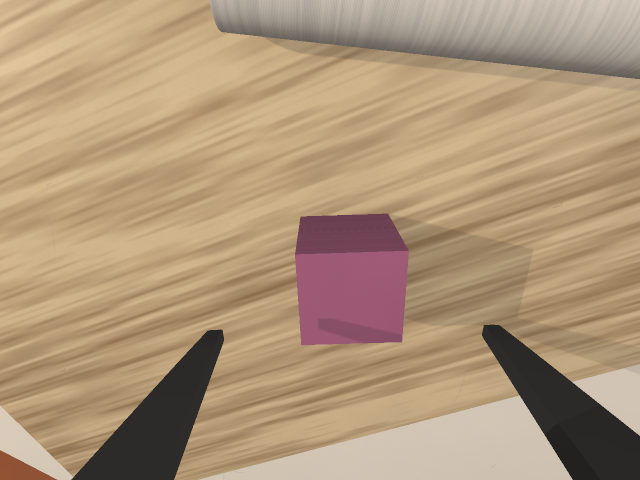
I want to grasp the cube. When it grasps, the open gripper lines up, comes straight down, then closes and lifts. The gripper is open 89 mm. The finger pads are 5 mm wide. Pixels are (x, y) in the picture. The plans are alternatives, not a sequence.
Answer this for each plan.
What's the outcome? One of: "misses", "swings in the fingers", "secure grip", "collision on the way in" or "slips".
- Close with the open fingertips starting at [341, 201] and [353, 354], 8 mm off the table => secure grip
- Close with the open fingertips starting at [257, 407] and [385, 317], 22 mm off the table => collision on the way in
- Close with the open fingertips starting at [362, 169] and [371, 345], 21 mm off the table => secure grip
